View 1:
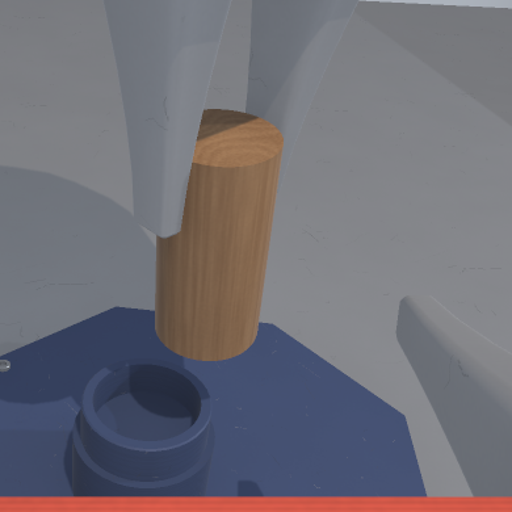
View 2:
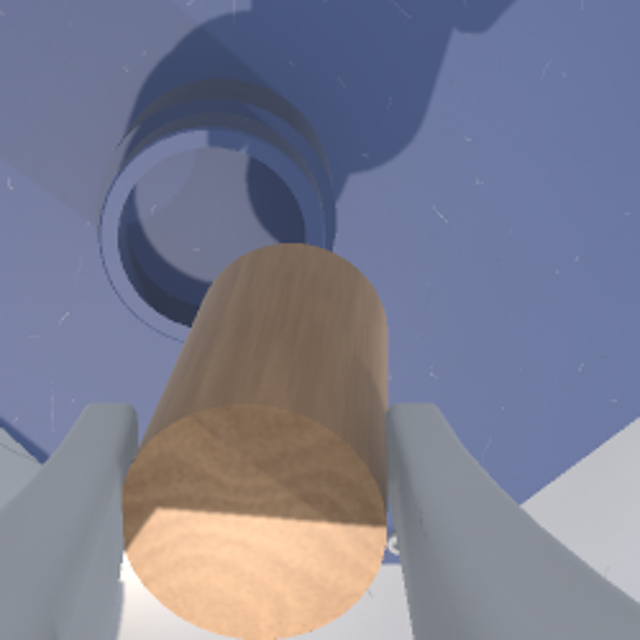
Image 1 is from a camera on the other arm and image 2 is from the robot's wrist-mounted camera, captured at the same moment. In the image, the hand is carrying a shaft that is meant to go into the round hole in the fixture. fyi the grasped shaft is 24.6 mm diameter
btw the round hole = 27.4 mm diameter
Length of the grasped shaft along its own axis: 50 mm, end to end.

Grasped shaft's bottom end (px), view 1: (206, 324)
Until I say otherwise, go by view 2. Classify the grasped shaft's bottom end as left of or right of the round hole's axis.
Right
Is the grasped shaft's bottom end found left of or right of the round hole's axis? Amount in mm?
Right, 12.0 mm
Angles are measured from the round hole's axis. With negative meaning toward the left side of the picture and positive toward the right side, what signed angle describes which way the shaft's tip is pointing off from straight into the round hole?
+5°
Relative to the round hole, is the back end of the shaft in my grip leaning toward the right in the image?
No
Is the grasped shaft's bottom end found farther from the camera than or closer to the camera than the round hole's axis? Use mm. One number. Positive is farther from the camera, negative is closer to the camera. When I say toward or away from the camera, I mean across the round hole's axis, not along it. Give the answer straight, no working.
+5.0
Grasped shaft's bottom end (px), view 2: (292, 335)
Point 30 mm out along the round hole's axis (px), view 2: (198, 310)
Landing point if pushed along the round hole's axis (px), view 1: (196, 393)
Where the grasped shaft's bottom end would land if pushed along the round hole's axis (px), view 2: (291, 281)
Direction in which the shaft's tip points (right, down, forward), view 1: [-0.04, 0.78, 0.62]
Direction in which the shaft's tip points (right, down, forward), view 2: [0.10, -0.39, 0.91]
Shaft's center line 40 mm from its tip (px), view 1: (217, 178)
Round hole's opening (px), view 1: (147, 400)
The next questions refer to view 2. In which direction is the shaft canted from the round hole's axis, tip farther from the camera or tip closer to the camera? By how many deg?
Closer, 1°
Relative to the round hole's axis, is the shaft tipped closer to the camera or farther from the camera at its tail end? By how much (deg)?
Farther, 1°
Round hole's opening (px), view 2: (211, 241)
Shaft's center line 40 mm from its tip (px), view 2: (261, 478)
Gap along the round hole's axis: 22.4 mm
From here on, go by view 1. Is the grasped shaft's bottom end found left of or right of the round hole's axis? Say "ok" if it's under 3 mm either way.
Right
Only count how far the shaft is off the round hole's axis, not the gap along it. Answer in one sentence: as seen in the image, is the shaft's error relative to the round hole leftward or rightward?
Its error is rightward.
